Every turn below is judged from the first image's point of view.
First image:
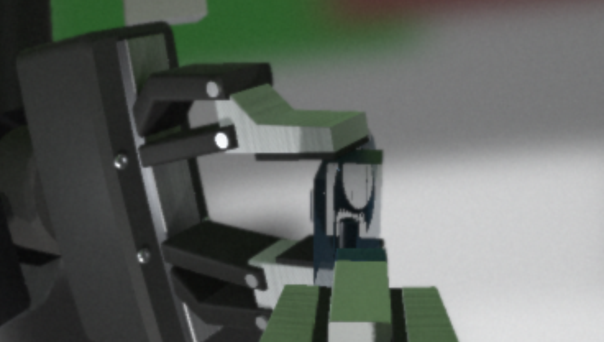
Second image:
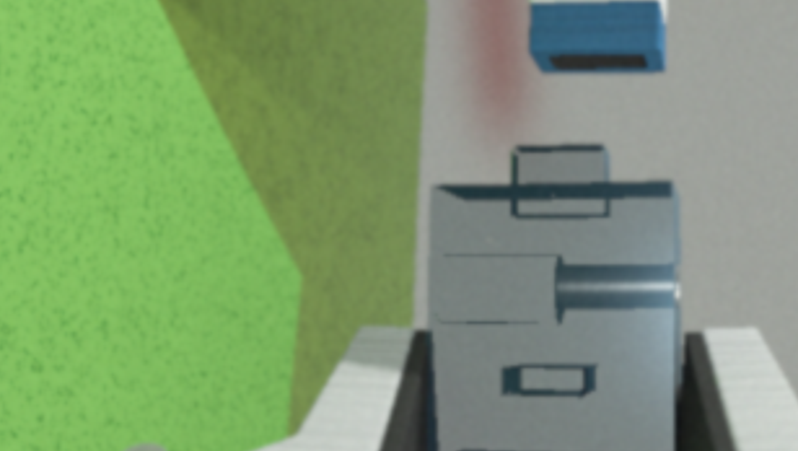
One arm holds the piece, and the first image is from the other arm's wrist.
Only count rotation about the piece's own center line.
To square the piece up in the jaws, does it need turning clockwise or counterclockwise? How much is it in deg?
counterclockwise, 10°
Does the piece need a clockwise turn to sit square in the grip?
no
